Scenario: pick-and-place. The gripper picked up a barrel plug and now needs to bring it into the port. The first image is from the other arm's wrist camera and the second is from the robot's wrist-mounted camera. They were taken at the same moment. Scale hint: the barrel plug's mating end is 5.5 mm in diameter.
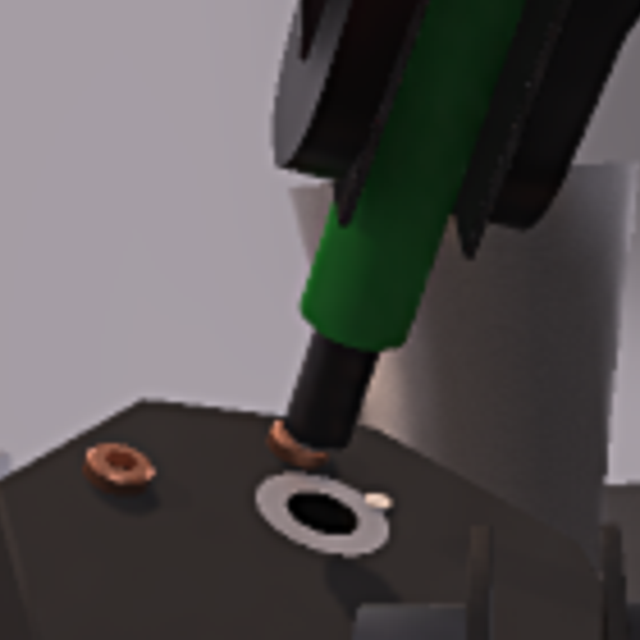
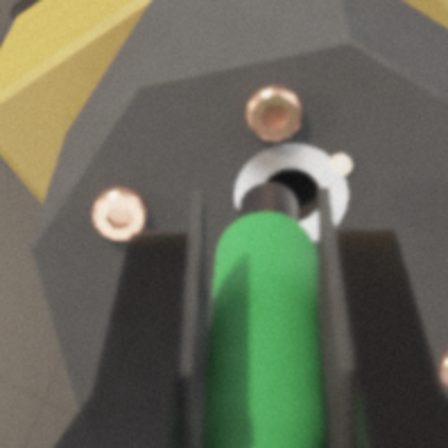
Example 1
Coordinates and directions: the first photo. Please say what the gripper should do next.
Move the barrel plug 2.7 mm right and 0.9 mm to the near side. Then slide it straight in.
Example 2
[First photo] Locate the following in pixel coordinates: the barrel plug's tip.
[313, 439]
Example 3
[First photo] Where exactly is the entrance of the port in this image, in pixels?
[322, 513]
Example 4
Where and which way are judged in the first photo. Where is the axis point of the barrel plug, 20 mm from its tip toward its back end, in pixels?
[388, 218]
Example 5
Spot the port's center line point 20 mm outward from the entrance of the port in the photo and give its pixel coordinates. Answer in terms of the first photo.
[402, 299]
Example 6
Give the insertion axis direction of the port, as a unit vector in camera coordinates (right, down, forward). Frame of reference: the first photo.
[-0.35, 0.83, 0.43]
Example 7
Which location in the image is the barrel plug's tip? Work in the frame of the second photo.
[267, 205]
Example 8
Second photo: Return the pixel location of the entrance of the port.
[291, 195]
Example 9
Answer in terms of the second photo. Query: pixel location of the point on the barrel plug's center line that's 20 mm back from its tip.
[266, 308]
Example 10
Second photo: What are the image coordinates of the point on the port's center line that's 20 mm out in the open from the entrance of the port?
[298, 293]
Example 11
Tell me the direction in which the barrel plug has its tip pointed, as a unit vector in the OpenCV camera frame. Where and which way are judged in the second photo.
[-0.01, -0.35, 0.94]
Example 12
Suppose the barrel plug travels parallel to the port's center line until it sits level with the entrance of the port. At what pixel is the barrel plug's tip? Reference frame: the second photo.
[266, 181]
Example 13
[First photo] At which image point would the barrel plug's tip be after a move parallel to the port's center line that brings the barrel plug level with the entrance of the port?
[292, 496]
